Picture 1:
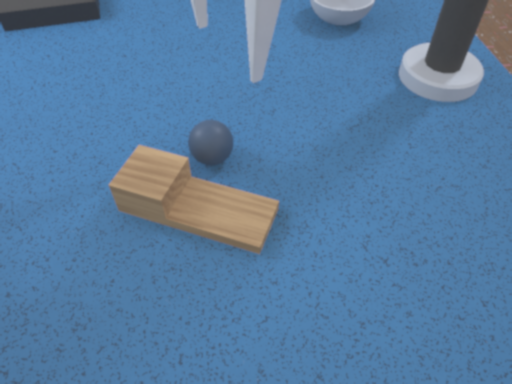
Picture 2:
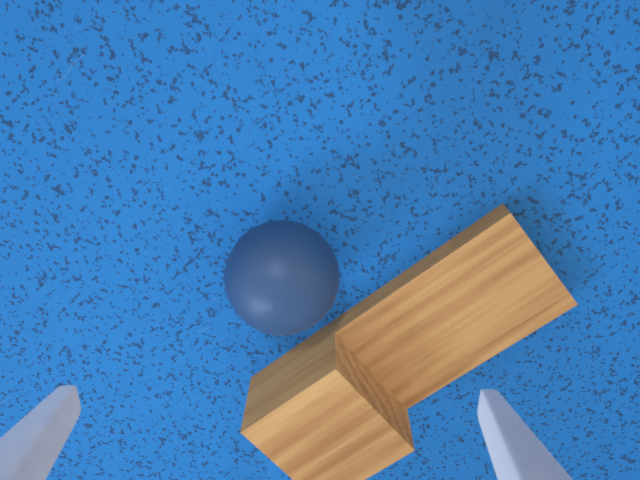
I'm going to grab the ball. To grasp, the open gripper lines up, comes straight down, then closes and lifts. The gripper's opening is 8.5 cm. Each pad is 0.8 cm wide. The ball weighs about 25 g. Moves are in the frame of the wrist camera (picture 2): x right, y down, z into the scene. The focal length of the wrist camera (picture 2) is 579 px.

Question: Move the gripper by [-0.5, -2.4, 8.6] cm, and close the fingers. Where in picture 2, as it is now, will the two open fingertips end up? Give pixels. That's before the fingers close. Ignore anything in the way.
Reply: [163, 268] and [398, 269]

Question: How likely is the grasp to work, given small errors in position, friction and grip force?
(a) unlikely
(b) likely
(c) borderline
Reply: c

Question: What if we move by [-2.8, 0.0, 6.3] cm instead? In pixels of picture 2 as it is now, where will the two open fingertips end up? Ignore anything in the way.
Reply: [75, 344] and [338, 346]

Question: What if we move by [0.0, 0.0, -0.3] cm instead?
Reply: [73, 401] and [482, 405]

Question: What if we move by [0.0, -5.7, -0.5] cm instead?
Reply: [69, 127] and [485, 129]

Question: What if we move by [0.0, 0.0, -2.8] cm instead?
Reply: [8, 444] and [525, 449]

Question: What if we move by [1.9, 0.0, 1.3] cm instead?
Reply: [182, 383] and [545, 386]
